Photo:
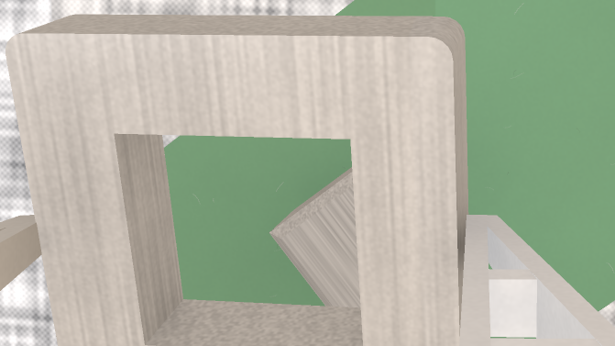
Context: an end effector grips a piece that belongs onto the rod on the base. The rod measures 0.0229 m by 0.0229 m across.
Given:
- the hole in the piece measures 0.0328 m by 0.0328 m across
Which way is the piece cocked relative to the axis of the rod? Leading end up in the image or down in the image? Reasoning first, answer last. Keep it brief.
Leading end at (273, 209)
10 mm back along its center line: (249, 238)
If it were straight, that would be at (250, 228)
The difference has a component of 10.9 px down in the image
At about 6.86 px/mm, that's 10.9 / 6.86 = 1.6 mm
Its tail end leans asin(1.6 / 10) = 9° that way, so its leading end points up in the image
Final answer: up

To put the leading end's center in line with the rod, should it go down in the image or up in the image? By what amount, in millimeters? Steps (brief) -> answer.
Leading end at (273, 209), rod at (355, 251)
Gap along the axis ≈ 16.8 mm
Pushed straight on, it lands at (303, 182)
Its miss has a component of 67.5 px up in the image
Scale that way ≈ 5.61 px/mm
Offset = 67.5 / 5.61 = 12.0 mm
Final answer: 12.0 mm down

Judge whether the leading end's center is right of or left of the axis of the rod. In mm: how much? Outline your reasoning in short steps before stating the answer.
Leading end at (273, 209), rod at (355, 251)
Gap along the axis ≈ 16.8 mm
Pushed straight on, it lands at (303, 182)
Its miss has a component of 50.7 px left
Scale that way ≈ 5.67 px/mm
Offset = 50.7 / 5.67 = 8.9 mm
Final answer: 8.9 mm left
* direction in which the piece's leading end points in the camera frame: [0.12, -0.28, 0.95]
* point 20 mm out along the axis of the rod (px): (326, 294)
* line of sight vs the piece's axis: 32°
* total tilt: 9°
